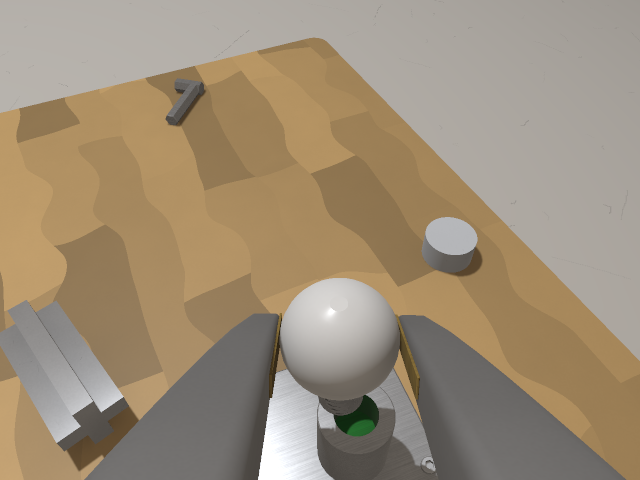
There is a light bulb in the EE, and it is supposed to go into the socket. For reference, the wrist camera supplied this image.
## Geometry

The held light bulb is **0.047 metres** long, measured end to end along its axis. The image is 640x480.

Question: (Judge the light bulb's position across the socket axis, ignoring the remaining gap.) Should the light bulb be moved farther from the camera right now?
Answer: Yes
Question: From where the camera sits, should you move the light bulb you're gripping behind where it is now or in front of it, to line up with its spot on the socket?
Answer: Behind
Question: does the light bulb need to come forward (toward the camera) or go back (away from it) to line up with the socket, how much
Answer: back, 2.0 mm
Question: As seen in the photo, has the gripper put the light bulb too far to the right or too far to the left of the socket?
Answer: It has put it too far to the left.
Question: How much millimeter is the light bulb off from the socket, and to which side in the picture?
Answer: 5.4 mm to the left
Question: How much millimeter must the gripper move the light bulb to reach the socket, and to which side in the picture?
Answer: 5.4 mm to the right
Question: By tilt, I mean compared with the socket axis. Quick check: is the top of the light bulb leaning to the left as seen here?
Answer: Yes.
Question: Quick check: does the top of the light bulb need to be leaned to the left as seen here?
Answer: No.
